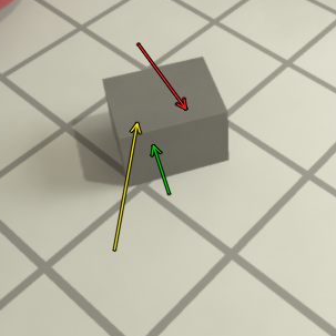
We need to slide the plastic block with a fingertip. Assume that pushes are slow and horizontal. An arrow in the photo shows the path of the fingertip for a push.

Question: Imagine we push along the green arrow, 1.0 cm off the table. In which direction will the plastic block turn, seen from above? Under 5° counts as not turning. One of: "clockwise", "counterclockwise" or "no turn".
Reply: clockwise
